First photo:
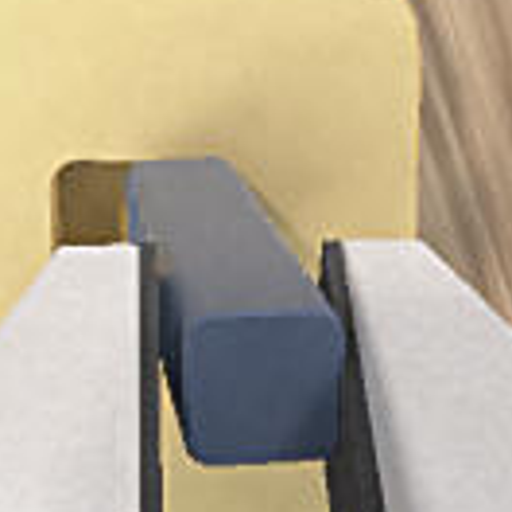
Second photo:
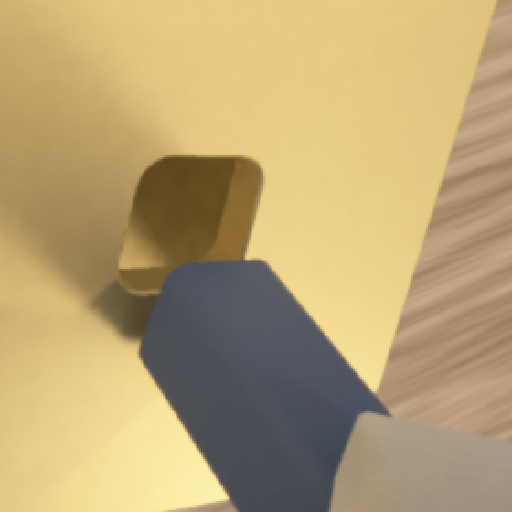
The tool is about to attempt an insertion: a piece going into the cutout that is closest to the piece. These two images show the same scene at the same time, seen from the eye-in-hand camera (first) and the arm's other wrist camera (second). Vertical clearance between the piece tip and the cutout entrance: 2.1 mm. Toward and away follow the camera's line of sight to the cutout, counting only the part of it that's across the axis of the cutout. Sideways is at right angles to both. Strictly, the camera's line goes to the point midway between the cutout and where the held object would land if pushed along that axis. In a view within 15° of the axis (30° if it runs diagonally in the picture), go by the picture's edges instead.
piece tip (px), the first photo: (181, 211)
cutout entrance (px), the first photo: (113, 222)
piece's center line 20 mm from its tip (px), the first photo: (208, 269)
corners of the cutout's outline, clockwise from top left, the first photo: (51, 161), (173, 163), (174, 282), (53, 279)
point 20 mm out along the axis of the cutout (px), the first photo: (89, 281)
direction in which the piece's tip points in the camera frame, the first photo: [-0.08, -0.17, 0.98]
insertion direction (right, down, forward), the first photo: [0.11, -0.18, 0.98]
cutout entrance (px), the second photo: (192, 225)
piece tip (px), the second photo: (202, 308)
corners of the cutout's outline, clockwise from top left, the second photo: (145, 157), (268, 159), (234, 286), (113, 294)
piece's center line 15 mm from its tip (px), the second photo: (283, 420)
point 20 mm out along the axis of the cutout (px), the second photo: (317, 332)
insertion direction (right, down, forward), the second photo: [-0.55, -0.36, 0.76]
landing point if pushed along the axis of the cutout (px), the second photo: (191, 298)
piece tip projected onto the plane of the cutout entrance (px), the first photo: (182, 206)
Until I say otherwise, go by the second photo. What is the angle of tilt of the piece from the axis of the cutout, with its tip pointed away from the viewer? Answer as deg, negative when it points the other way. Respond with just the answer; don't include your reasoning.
-6.6
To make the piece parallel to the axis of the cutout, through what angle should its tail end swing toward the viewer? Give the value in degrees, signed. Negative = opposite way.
6.6
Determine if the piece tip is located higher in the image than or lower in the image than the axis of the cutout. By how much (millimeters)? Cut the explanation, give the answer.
5 mm lower
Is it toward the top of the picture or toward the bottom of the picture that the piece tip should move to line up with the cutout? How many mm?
5 mm up
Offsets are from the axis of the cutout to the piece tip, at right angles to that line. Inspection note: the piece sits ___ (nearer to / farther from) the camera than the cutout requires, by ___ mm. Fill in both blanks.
Farther from, 6 mm
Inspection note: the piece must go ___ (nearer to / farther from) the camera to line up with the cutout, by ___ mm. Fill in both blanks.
Nearer to, 6 mm
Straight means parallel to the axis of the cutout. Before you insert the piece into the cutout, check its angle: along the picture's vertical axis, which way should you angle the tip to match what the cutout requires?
Down
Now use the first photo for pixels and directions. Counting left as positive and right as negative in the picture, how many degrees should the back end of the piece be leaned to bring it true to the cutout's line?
10.1°
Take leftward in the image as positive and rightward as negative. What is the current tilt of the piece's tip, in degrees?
10.1°
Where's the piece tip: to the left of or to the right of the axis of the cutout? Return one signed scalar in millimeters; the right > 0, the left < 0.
7
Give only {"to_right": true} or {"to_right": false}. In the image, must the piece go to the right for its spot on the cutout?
{"to_right": false}
